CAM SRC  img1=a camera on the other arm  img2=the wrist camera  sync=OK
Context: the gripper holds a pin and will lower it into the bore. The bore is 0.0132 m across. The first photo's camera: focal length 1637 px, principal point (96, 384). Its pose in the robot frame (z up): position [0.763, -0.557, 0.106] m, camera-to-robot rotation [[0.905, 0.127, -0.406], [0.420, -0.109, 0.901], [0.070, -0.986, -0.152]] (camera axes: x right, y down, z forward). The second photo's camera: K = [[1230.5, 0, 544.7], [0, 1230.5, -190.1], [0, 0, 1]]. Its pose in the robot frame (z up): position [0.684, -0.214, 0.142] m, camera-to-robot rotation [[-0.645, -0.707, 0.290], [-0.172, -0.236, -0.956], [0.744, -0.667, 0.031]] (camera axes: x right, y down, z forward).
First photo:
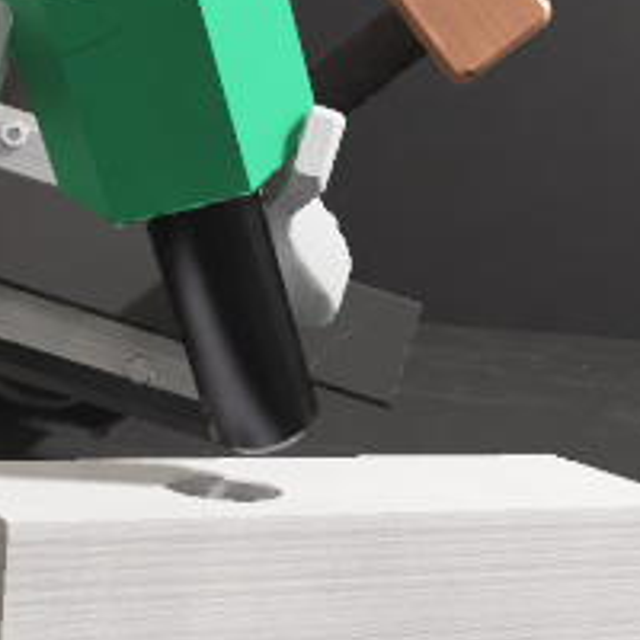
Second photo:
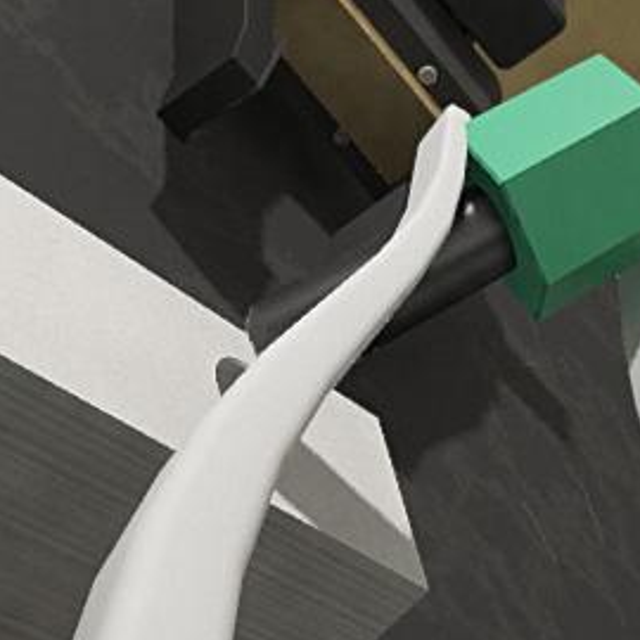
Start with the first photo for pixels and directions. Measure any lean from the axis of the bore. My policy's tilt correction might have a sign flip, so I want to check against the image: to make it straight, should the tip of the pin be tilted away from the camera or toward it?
The tip should be tilted toward the camera.
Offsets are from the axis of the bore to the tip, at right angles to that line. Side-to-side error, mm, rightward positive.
4.8 mm
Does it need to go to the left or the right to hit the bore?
left
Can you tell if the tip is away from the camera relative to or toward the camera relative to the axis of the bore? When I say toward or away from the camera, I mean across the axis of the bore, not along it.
Away
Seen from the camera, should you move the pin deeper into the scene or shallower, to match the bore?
Shallower
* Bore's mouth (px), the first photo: (222, 487)
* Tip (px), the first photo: (268, 432)
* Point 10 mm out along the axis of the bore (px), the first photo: (229, 402)
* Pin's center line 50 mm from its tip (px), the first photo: (150, 34)
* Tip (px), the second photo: (258, 358)
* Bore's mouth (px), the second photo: (253, 402)
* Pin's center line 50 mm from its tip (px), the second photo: (582, 176)
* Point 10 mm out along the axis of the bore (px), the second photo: (310, 351)
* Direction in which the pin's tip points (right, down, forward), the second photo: [-0.85, 0.35, -0.40]
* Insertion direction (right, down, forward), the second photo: [-0.74, 0.67, -0.03]
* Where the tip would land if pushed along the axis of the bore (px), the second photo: (222, 391)
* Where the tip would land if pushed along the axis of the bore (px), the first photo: (263, 484)
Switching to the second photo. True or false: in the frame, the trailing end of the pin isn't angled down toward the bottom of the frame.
False
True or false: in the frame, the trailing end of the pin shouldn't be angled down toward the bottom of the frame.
True
